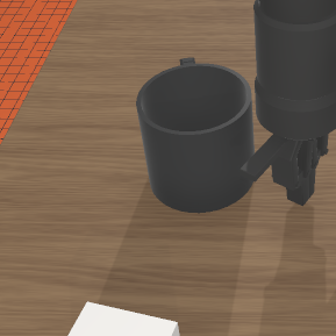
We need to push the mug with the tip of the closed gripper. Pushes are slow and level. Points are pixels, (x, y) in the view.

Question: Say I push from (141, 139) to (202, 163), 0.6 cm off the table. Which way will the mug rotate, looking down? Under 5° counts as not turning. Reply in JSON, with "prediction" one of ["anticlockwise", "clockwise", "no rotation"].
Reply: {"prediction": "no rotation"}

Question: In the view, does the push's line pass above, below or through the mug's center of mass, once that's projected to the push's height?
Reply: Through it

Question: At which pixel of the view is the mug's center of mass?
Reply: (198, 138)

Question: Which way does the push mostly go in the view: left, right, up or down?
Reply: right
